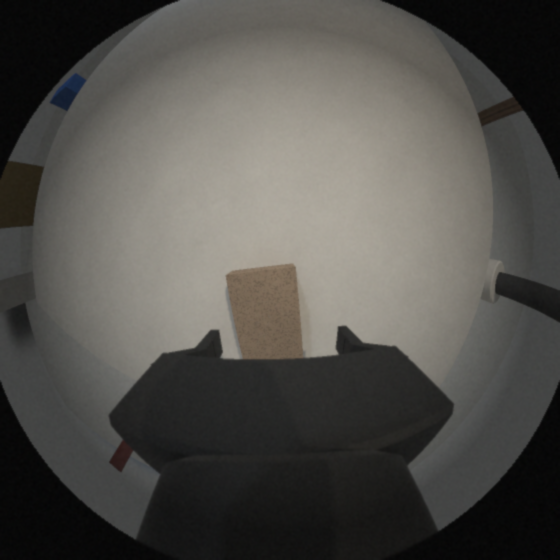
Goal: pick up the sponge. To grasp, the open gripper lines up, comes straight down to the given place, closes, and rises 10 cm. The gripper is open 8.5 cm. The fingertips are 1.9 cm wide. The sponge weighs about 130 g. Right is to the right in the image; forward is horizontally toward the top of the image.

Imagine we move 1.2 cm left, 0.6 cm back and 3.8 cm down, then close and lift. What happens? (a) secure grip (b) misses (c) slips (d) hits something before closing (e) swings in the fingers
b
